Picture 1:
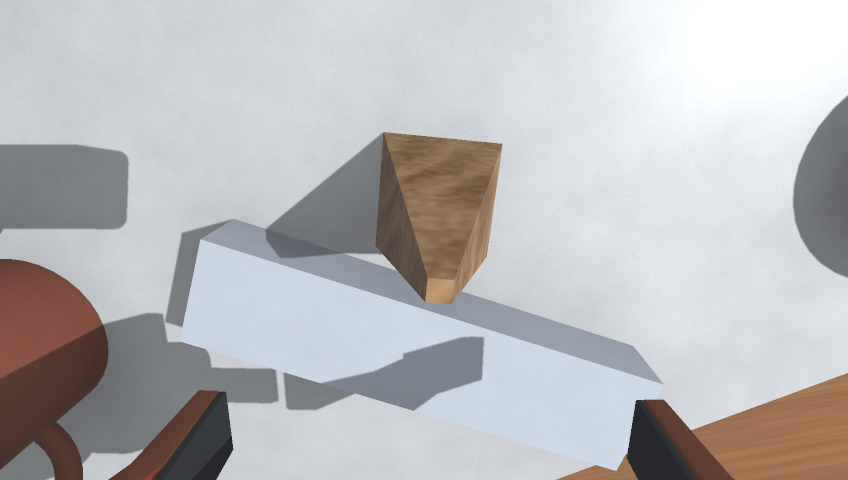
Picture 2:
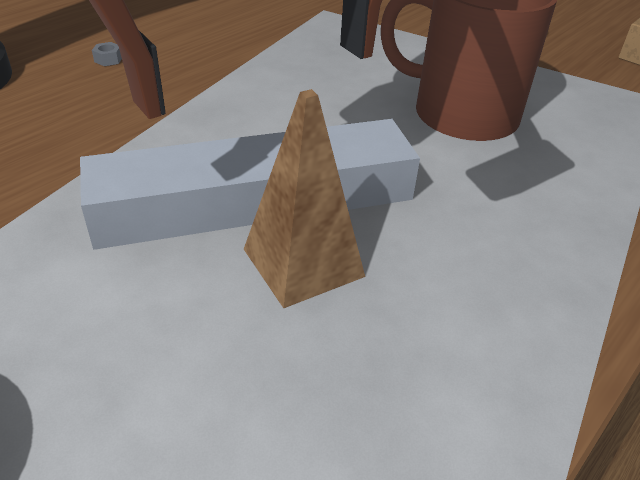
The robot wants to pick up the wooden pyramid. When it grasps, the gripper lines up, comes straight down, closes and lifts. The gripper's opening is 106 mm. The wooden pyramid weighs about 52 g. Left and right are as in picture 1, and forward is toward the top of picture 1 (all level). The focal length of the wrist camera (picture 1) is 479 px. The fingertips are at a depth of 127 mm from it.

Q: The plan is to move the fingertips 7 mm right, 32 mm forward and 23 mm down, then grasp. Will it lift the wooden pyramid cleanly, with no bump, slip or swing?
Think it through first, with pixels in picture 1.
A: Open fingertips: [274, 277] and [639, 283]
Their height above the table: 65 mm
Way in: clear.
The fingers overlap it by 35 mm from their tips.
Width at the pads: 20 mm
Once gripped, the pads press on it about 10° from head-on.
Weight: about 52 g
Center of mass: [437, 212], 6 mm horizontally from the middle of where it's gripped
The pads can hold that.
Answer: Yes

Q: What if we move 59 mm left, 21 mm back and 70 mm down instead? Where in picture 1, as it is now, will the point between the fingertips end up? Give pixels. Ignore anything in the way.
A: [289, 354]

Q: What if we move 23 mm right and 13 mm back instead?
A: [513, 467]

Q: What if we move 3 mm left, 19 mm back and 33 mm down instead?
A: [422, 408]

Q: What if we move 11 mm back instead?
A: [429, 457]

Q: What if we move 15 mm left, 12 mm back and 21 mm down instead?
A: [381, 412]

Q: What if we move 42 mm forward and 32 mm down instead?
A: [430, 238]
